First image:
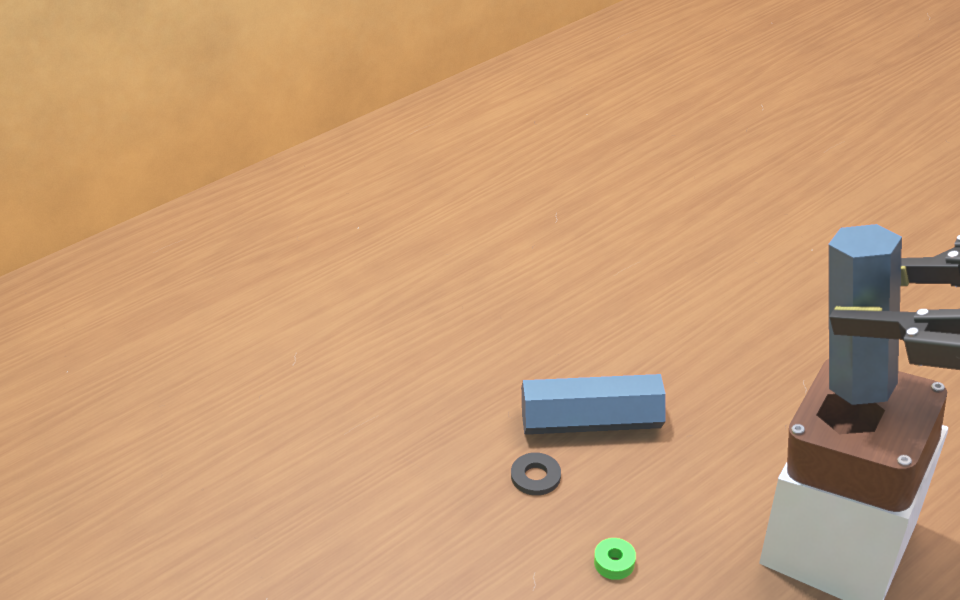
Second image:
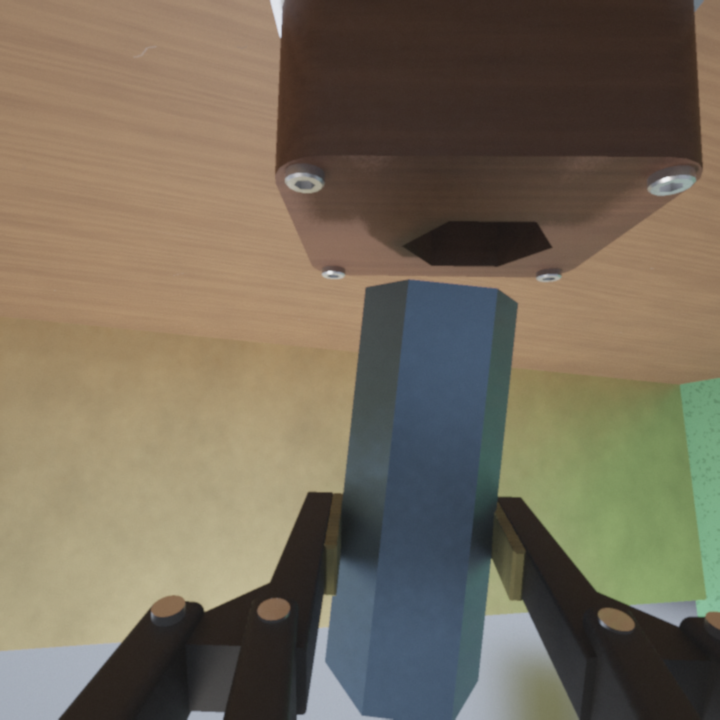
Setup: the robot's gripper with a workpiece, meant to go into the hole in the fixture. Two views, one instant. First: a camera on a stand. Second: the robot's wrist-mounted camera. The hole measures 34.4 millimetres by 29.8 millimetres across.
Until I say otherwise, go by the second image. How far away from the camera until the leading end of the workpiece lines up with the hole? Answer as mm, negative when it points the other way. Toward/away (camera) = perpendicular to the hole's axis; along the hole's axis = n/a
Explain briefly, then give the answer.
The second image: leading end at (441, 295), hole at (476, 246)
The first image: leading end at (863, 386), hole at (850, 412)
Let g be the gap along the axis, d the offset away from the second image's camera, and s the offset to the right in the second image
s ≈ -7.7 mm
In the second image it looks 9.9 mm out along the axis: 0.95 g + 0.33 d + 0.01 s = 9.9
In the first image it looks 5.0 mm across the axis (right is positive): -1.0 d - 0.08 s = 5.0
Solving: g = 12.0 mm, d = -4.4 mm
Answer: 4.4

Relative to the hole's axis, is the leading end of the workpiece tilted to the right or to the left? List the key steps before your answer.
Leading end at (441, 295)
50 mm back along its center line: (417, 520)
If it were straight, that would be at (440, 528)
The difference has a component of 24.3 px to the left
At about 4.7 px/mm, that's 24.3 / 4.7 = 5.2 mm
Its tail end leans asin(5.2 / 50) = 6° that way, so its leading end points to the right
Answer: right

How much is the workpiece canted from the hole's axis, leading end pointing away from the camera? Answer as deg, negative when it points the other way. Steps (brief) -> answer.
If it were straight, the workpiece would be seen about 76° from end-on
It's seen about 81° from end-on
Its tail end leans 81 - 76 = 5° further from the camera, so its leading end points nearer to the camera
Answer: -5

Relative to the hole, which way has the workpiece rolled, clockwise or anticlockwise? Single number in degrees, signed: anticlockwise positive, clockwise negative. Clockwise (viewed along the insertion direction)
-1

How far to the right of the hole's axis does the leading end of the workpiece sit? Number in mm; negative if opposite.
-7.7

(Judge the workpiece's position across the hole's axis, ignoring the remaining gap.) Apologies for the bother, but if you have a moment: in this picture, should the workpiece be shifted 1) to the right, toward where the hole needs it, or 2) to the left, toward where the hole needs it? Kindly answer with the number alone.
1
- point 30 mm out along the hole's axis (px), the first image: (854, 367)
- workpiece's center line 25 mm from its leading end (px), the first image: (863, 344)
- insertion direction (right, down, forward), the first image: [0.10, 0.79, 0.61]
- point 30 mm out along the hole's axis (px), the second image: (477, 377)
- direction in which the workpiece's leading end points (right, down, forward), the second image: [0.11, -0.99, 0.01]
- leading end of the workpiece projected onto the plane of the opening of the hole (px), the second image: (441, 242)
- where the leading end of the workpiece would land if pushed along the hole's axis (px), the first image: (861, 403)

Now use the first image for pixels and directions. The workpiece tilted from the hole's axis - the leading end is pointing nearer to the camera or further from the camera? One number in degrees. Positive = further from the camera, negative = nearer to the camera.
-6

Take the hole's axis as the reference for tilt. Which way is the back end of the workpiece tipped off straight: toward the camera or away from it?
The back end is tipped away from the camera.
